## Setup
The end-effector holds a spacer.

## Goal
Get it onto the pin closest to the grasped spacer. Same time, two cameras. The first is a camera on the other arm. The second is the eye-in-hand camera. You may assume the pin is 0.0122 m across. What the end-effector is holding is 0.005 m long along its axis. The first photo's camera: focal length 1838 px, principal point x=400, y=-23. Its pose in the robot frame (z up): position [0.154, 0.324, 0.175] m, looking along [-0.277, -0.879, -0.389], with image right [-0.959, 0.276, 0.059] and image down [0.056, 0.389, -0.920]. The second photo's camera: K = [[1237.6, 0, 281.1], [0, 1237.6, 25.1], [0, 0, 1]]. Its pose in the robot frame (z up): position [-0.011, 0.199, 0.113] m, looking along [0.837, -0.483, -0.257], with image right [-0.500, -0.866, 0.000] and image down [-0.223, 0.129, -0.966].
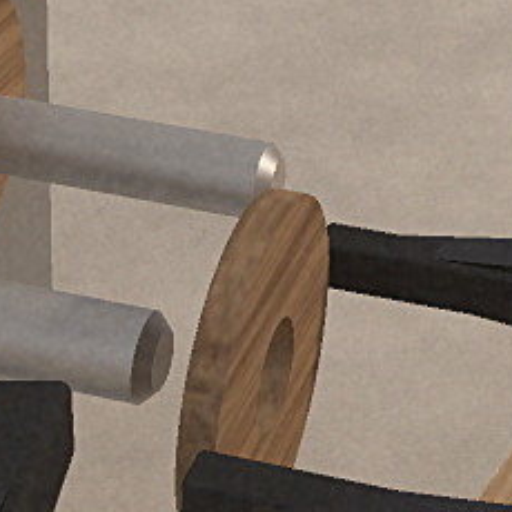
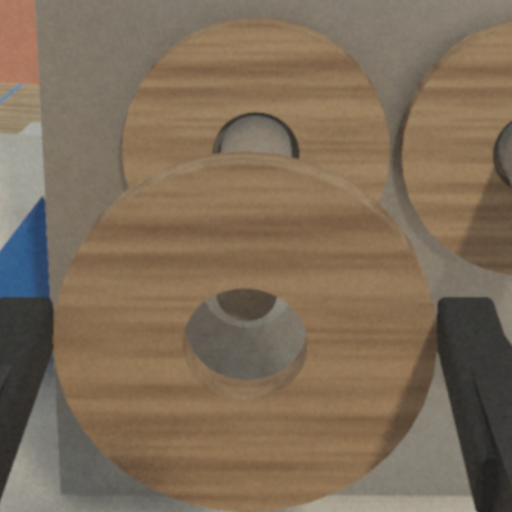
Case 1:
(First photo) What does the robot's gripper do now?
It's lined up and straight, so push it straight on.
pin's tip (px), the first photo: x=162, y=360
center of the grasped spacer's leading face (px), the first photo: x=240, y=368
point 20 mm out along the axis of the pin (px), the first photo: x=312, y=390
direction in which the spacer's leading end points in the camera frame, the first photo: [-0.97, -0.15, 0.21]
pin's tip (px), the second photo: x=246, y=293
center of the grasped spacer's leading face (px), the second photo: x=246, y=326
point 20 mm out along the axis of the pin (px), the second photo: x=241, y=373
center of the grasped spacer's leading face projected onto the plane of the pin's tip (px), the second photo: x=248, y=288
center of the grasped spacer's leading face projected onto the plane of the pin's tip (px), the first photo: x=163, y=353
